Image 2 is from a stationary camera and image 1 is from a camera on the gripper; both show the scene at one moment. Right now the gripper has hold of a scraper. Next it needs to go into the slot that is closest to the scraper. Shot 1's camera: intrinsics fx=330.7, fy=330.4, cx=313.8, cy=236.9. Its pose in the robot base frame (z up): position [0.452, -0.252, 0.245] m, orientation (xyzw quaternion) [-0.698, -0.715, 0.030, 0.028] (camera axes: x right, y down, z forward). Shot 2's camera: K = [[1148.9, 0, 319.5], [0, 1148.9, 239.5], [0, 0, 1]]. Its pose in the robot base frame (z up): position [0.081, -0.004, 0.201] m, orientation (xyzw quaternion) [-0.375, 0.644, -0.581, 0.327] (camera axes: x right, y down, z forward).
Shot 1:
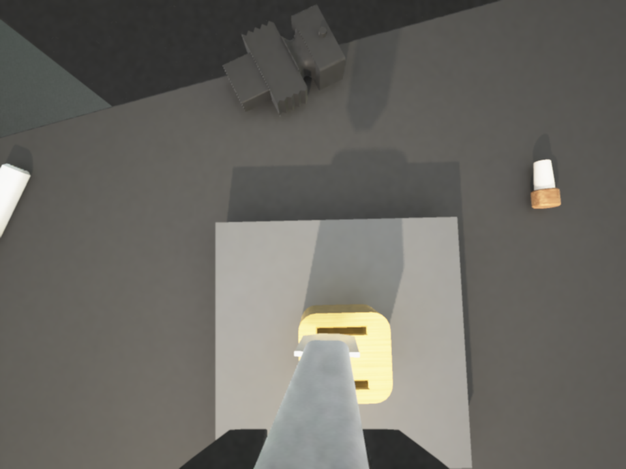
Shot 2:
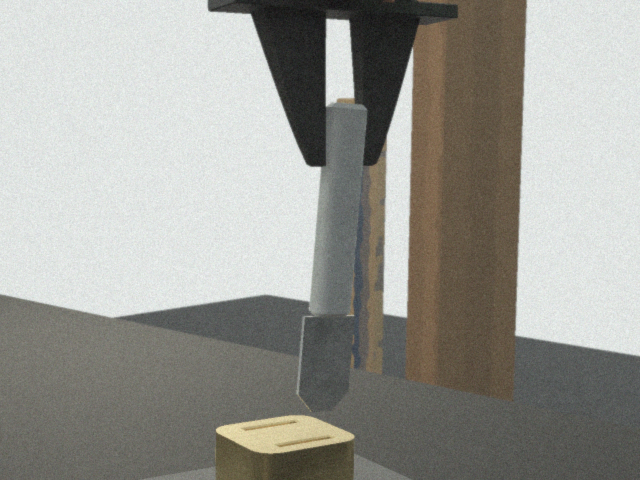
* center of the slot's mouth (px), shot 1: x=341, y=331
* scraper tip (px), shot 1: x=329, y=334
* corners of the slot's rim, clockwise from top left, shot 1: x=316, y=328, x=366, y=326, x=366, y=333, x=316, y=335
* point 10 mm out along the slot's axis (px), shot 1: x=343, y=334
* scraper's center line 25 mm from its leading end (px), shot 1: x=327, y=345
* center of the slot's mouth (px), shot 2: x=305, y=440
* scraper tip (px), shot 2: x=321, y=411
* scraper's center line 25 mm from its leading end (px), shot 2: x=326, y=353
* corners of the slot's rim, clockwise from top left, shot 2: x=275, y=444, x=329, y=435, x=334, y=437, x=280, y=446
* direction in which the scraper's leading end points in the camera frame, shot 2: [-0.08, 0.99, 0.10]
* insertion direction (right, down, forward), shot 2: [-0.01, 0.99, 0.11]
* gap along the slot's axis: 12 mm
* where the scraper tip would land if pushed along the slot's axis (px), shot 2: x=320, y=438
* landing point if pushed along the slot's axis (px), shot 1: x=328, y=329
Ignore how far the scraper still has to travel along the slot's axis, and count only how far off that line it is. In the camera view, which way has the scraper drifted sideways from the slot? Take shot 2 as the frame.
To the right
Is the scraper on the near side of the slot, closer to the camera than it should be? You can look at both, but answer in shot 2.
No
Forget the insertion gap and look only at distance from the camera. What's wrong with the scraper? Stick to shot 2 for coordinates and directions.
Too far from the camera.
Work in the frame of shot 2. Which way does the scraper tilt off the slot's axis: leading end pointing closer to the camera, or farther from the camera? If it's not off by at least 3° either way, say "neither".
neither
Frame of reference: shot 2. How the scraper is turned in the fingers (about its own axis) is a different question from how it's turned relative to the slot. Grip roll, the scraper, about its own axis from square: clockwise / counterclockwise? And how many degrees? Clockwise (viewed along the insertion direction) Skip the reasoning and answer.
0°
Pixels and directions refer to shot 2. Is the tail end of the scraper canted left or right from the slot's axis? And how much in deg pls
4° right
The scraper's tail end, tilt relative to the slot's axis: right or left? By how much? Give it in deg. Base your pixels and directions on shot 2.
4° right
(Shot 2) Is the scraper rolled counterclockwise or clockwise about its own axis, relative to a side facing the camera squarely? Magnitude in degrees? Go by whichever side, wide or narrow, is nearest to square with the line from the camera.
33° counterclockwise
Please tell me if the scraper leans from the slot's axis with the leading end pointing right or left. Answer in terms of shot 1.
right
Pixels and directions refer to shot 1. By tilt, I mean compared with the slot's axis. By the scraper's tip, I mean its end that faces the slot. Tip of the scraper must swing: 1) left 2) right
1
